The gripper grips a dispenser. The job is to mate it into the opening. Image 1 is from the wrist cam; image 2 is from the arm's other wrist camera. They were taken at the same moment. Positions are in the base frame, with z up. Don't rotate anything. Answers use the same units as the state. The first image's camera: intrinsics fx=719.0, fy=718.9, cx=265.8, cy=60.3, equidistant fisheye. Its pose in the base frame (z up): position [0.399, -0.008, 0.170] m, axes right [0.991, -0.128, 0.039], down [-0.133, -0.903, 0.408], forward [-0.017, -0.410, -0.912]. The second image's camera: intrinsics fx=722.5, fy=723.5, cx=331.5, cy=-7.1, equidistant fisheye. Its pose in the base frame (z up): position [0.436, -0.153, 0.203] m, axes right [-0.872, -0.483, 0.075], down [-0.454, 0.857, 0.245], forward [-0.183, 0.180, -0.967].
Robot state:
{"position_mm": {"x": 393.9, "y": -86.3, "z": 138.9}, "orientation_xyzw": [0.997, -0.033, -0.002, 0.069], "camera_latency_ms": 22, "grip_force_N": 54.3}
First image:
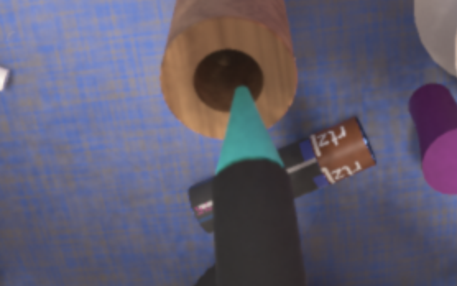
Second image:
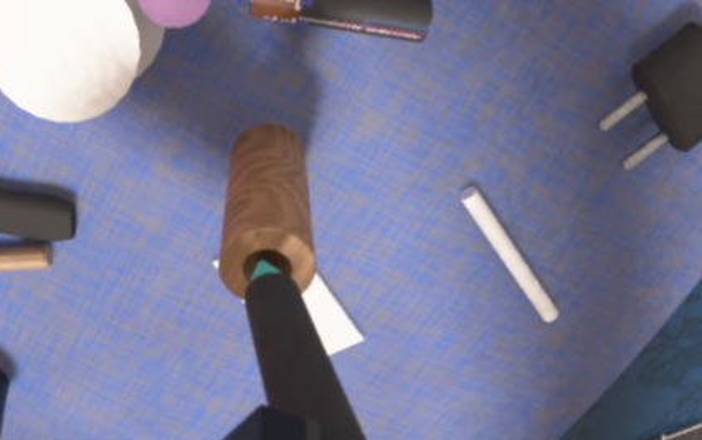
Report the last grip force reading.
54.3 N
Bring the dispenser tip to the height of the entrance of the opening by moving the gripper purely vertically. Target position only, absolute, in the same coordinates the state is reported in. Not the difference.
{"x": 393.9, "y": -86.3, "z": 137.5}
